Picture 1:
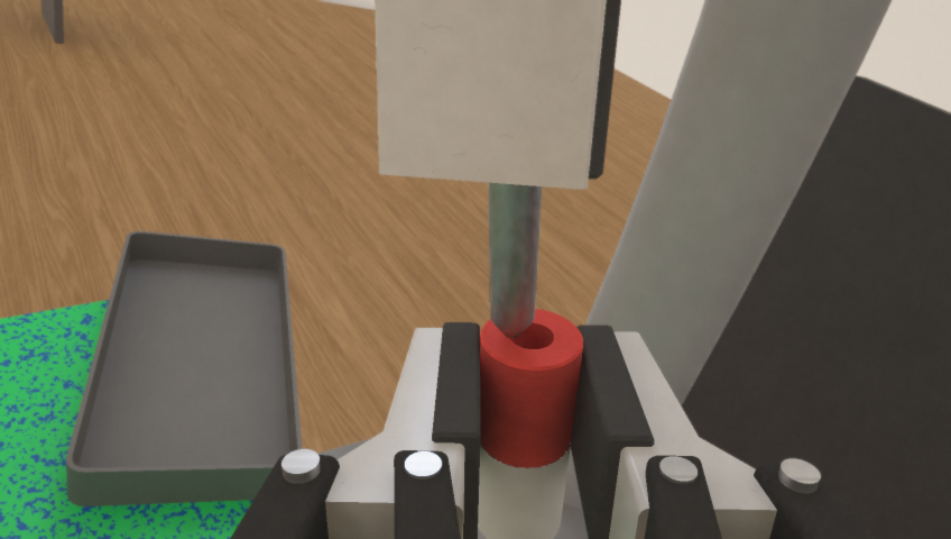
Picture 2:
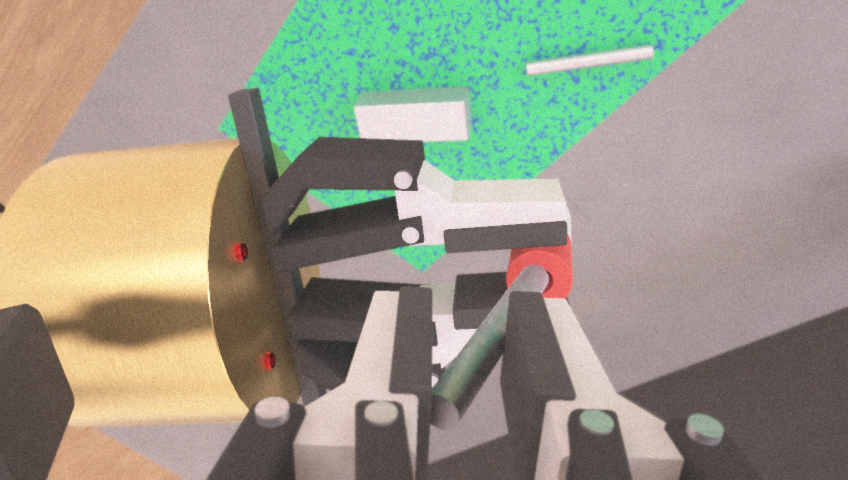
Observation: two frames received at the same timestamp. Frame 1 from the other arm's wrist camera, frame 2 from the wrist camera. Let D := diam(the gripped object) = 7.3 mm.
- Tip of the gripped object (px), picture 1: [512, 331]
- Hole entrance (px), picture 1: [531, 335]
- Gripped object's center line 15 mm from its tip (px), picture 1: [513, 267]
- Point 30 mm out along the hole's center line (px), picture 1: [544, 166]
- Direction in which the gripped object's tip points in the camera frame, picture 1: [0.03, 0.71, 0.70]
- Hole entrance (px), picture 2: [538, 280]
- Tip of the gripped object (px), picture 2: [539, 270]
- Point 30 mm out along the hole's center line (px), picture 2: [534, 344]
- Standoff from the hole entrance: 0.5 mm
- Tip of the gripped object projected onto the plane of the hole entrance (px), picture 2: [539, 269]
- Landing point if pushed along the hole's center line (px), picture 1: [511, 334]
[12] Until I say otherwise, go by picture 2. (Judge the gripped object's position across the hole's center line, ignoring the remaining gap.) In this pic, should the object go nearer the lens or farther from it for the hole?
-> Farther
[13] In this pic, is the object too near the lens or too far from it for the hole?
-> Too near
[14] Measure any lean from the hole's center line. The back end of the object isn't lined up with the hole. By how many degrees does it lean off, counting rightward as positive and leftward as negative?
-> -14°
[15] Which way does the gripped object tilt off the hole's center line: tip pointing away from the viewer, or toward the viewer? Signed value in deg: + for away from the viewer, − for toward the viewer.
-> 1
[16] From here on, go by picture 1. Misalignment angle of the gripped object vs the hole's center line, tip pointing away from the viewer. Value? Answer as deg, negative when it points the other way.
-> 14
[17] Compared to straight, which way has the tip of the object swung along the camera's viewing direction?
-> Away from the camera
